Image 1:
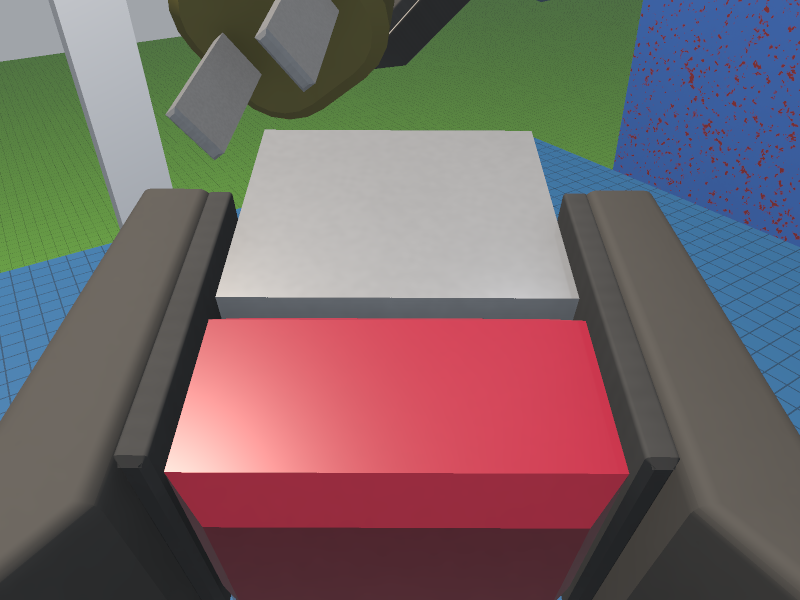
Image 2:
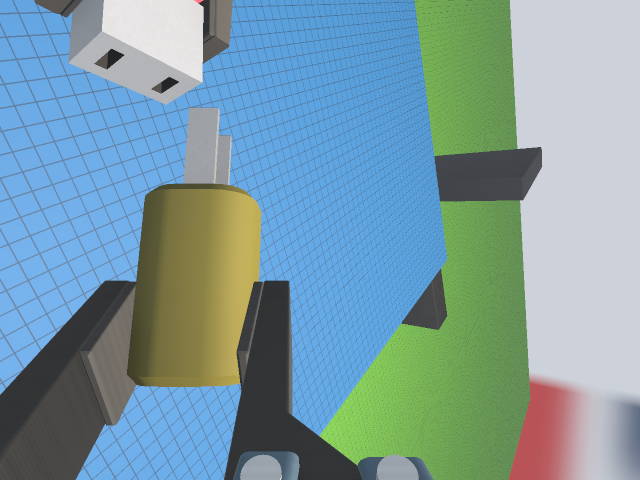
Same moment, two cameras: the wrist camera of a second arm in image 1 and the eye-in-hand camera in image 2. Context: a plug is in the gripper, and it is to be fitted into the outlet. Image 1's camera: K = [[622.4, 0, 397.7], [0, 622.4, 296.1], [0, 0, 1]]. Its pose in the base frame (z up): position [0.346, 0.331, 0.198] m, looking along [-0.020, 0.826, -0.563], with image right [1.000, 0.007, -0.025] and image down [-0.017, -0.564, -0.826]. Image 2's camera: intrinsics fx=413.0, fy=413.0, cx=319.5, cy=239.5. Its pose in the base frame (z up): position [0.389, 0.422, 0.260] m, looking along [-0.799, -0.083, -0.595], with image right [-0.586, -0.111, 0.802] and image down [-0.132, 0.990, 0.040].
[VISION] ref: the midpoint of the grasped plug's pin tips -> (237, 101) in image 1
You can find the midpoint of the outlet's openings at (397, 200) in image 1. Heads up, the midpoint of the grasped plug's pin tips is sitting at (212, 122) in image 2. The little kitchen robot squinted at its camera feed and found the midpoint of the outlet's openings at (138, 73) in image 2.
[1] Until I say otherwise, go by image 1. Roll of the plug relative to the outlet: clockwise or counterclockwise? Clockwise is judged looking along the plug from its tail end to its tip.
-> clockwise
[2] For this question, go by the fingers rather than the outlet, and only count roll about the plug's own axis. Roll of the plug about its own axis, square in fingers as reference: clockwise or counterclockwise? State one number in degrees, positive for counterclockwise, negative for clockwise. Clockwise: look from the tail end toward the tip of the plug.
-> 0
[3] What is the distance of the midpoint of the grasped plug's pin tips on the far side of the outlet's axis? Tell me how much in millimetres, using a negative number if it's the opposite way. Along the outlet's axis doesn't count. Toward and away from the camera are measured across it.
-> -2
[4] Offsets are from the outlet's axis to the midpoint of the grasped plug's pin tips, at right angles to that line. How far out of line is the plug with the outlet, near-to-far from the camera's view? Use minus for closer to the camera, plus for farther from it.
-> -2 mm
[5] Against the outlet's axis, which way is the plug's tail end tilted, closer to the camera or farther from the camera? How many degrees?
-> 0°
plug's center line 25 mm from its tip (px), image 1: (285, 5)
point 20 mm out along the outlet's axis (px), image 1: (398, 96)
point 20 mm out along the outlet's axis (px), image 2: (134, 159)
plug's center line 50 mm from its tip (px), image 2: (197, 342)
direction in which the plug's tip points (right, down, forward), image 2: [0.00, -0.97, 0.23]
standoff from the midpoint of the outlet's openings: 8 mm
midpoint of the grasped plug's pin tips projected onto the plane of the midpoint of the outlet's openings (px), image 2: (212, 92)
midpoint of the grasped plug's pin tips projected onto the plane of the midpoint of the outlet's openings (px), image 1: (220, 146)
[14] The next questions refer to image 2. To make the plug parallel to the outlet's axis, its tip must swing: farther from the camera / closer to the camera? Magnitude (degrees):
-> closer, 1°
